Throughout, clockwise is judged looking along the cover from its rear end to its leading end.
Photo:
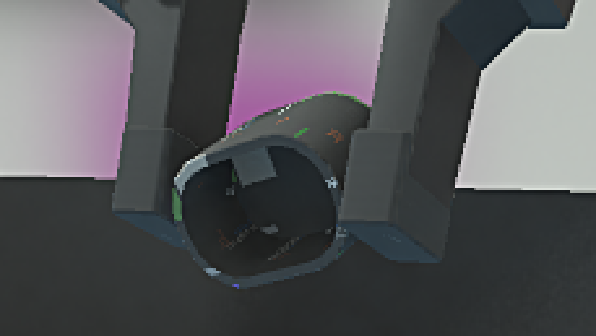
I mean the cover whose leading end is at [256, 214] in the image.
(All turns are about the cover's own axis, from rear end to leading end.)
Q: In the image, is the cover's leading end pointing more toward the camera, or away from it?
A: Toward
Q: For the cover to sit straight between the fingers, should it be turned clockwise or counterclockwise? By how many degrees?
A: Counterclockwise, 15°
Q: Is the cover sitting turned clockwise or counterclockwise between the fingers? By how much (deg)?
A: Clockwise, 15°
